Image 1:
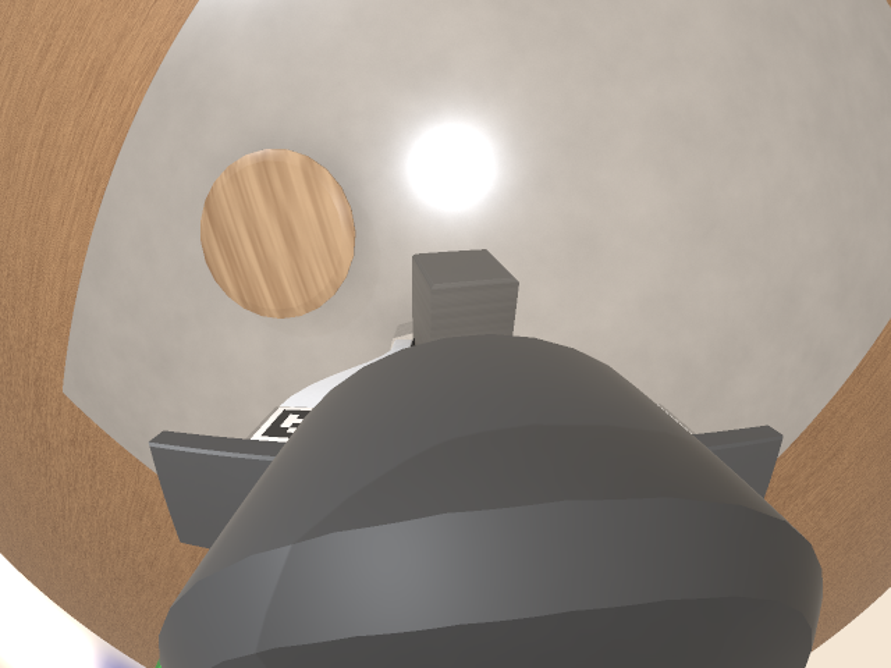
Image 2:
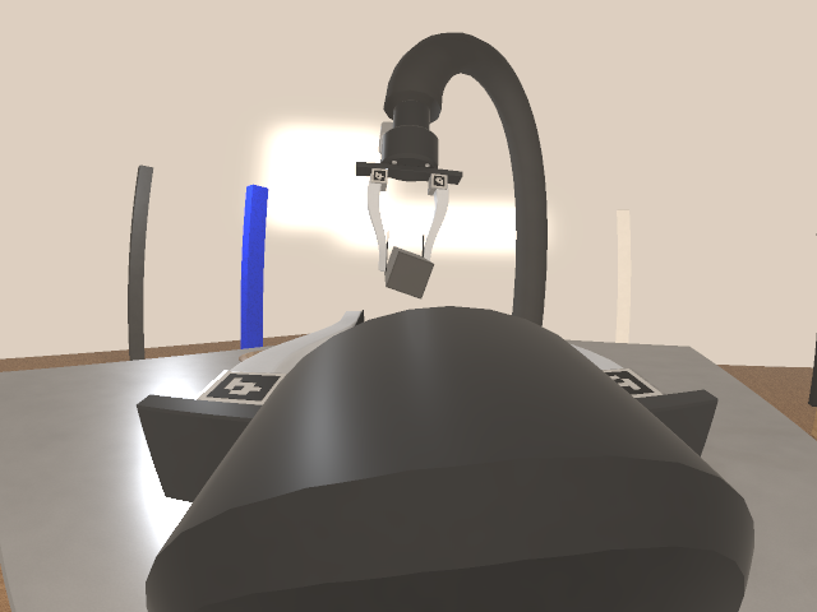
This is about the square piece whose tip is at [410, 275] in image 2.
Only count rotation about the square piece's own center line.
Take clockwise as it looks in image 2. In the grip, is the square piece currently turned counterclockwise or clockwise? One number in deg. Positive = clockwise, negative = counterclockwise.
15
